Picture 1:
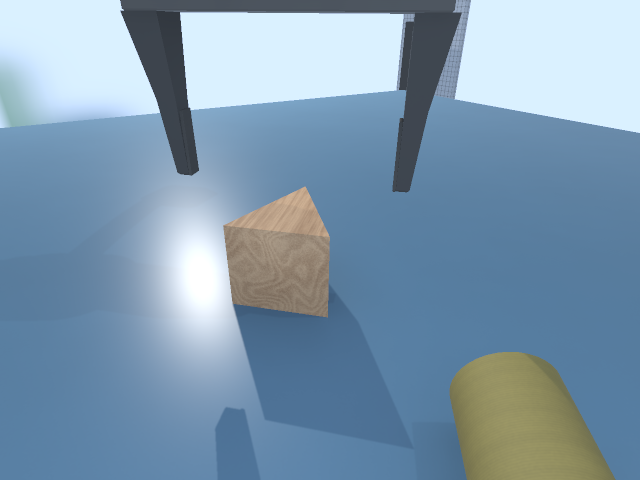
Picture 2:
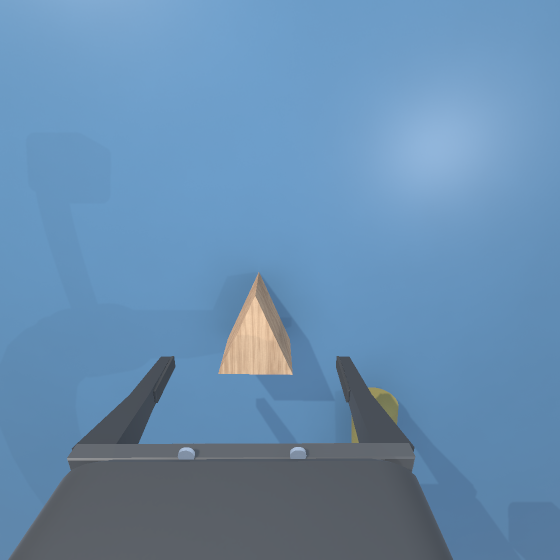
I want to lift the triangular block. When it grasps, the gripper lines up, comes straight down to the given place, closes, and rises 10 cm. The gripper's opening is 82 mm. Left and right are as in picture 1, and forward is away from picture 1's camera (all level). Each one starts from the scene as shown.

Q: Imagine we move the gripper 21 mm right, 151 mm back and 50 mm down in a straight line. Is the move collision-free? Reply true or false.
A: false

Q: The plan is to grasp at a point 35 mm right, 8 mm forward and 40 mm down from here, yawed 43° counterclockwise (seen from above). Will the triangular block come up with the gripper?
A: No.

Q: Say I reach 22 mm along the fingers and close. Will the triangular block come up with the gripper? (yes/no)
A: yes

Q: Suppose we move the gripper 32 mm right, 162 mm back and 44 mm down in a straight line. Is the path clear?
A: No.

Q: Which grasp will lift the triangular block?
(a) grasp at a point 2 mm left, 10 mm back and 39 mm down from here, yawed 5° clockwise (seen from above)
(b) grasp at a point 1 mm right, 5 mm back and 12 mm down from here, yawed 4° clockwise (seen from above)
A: (a)

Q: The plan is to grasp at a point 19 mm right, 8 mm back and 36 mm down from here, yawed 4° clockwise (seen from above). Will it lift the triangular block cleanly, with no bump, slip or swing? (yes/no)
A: yes

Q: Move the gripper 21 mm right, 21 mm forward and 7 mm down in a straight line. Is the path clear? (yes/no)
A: yes

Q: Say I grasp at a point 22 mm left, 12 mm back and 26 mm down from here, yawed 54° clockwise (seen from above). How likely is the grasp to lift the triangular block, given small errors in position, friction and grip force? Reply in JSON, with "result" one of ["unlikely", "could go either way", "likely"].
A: {"result": "could go either way"}
